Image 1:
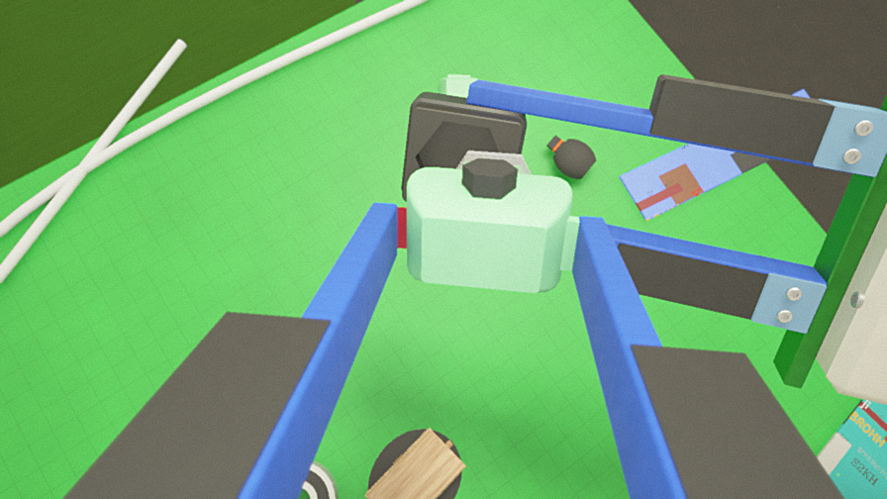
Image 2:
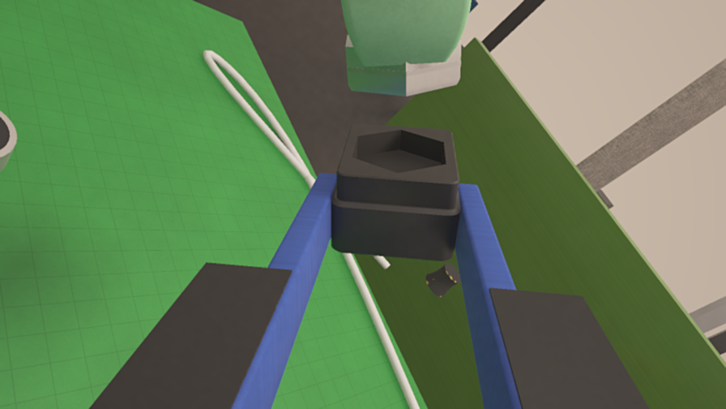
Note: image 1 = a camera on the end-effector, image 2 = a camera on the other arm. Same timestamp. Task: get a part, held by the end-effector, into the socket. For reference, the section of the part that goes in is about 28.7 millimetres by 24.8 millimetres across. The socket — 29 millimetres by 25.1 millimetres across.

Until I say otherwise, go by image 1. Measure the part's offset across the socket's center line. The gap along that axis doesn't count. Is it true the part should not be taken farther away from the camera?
Yes

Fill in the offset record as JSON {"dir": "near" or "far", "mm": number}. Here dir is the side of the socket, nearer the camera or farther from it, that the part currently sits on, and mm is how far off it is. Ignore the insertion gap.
{"dir": "far", "mm": 1.0}

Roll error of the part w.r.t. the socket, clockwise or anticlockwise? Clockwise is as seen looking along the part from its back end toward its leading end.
anticlockwise

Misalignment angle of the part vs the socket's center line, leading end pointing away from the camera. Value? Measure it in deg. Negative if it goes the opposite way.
-5

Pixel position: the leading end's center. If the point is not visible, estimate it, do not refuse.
[492, 193]

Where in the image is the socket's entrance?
[460, 164]

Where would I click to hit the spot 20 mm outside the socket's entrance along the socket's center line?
[455, 182]

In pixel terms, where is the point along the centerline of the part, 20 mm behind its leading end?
[486, 224]

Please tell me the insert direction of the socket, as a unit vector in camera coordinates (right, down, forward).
[0.09, -0.39, 0.92]

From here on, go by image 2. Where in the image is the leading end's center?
[401, 79]

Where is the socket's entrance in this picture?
[399, 149]

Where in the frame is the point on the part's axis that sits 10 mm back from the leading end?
[400, 35]

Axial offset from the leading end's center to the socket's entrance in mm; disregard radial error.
22.7 mm

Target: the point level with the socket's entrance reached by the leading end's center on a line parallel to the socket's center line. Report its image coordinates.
[395, 166]

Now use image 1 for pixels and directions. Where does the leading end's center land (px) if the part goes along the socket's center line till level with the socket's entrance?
[493, 171]

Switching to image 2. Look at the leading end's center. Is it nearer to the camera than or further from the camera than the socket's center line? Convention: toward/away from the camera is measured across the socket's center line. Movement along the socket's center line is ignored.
nearer
